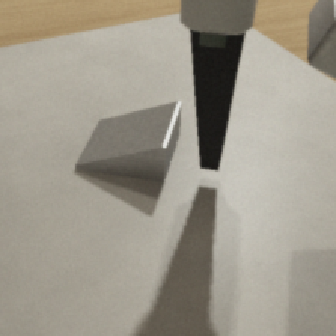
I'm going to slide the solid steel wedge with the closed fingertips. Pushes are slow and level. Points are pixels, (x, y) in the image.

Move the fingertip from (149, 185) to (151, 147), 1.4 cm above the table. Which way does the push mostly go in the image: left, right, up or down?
up

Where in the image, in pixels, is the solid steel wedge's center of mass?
(141, 141)

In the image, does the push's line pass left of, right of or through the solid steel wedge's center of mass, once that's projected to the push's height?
Right of it

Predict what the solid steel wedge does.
It slides, and turns counterclockwise by about 15° (seen from above).
